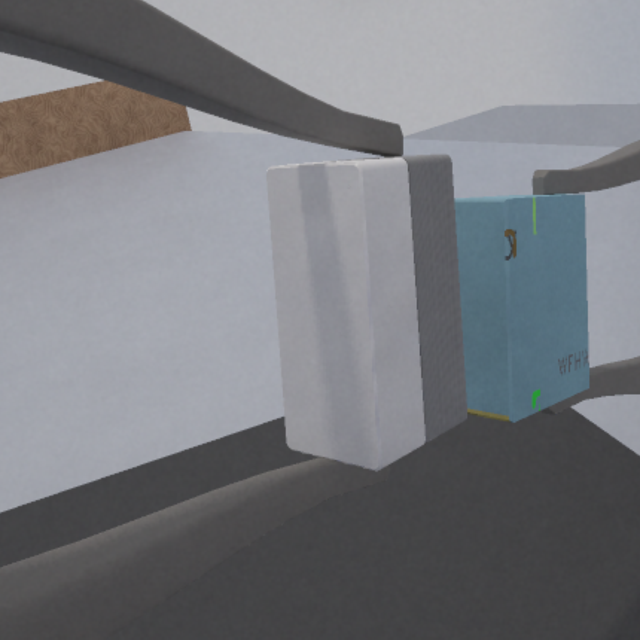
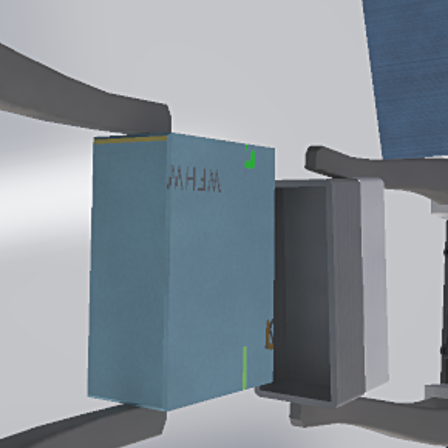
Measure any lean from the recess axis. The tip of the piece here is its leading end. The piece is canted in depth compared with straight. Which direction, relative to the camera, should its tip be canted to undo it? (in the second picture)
Toward the camera
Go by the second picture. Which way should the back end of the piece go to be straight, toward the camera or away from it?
Away from the camera, by 3°.
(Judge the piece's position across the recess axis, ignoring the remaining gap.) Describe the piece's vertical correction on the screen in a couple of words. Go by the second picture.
Move it down
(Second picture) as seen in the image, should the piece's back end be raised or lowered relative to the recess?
it should be lowered.
